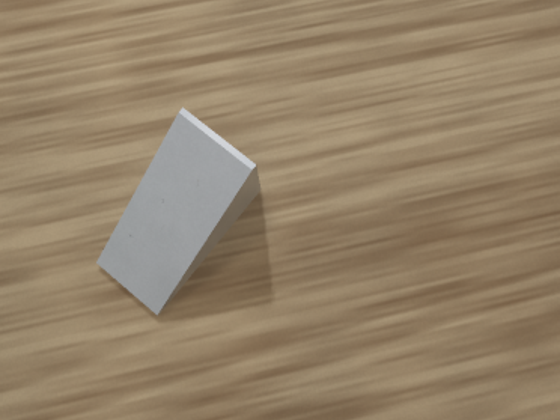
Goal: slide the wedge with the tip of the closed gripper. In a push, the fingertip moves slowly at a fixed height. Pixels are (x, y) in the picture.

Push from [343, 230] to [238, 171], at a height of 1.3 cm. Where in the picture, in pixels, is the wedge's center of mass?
[189, 202]

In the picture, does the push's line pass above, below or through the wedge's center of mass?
Above it

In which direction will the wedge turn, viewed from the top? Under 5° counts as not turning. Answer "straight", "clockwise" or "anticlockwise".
anticlockwise
